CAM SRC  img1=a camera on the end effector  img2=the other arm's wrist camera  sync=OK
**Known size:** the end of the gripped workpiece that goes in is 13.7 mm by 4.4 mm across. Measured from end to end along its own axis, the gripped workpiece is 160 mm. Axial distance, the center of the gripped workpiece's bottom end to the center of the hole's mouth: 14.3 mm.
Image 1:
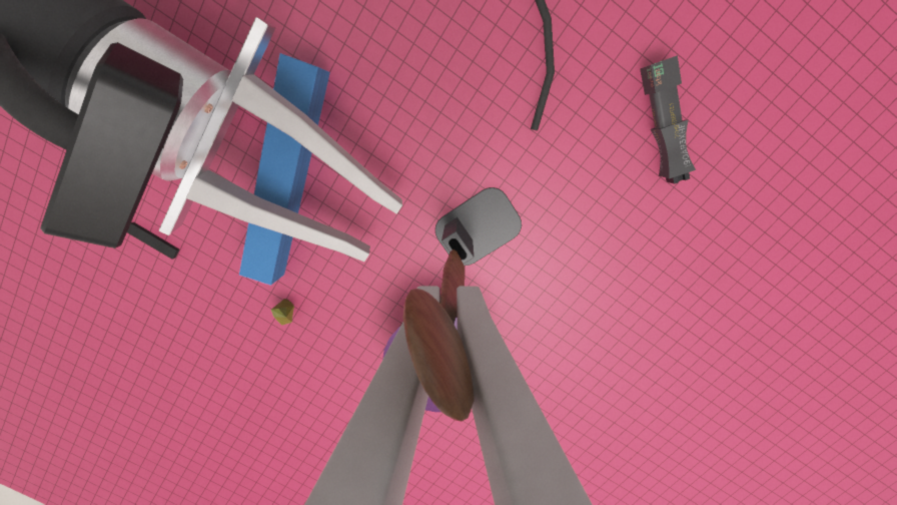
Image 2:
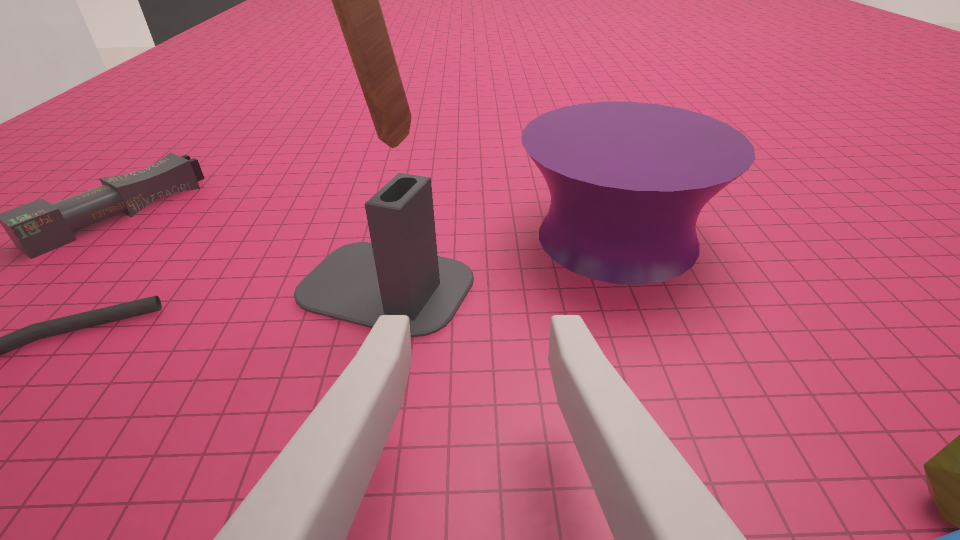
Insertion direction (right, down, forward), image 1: [0.04, -0.30, 0.95]
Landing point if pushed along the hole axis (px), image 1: [457, 252]
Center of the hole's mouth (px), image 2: [398, 189]
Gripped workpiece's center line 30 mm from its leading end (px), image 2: [363, 25]
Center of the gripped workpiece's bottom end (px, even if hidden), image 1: [457, 259]
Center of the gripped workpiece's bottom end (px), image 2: [399, 139]
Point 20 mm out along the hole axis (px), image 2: [389, 121]
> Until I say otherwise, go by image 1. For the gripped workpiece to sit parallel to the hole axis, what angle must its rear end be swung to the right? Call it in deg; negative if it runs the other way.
1
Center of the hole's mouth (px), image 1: [457, 249]
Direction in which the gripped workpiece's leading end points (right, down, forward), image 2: [0.17, 0.72, 0.68]
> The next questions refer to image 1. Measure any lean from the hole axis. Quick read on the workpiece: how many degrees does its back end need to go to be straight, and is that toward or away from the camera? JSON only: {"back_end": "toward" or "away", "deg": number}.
{"back_end": "away", "deg": 11}
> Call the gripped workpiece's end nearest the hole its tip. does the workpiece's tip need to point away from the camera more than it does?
no
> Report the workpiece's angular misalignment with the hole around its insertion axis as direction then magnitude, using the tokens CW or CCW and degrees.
CW 4
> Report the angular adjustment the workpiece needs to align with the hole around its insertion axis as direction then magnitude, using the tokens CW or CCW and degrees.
CCW 4
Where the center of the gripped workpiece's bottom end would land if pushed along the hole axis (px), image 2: [405, 186]
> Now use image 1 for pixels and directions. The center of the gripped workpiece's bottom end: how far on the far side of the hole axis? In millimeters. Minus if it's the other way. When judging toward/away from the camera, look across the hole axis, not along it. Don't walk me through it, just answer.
2.1
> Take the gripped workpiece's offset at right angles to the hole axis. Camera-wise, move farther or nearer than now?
Nearer
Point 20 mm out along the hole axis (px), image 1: [457, 259]
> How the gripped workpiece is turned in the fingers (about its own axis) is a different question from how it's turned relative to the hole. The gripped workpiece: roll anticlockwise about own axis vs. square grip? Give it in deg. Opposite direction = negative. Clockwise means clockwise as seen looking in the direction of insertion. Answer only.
30
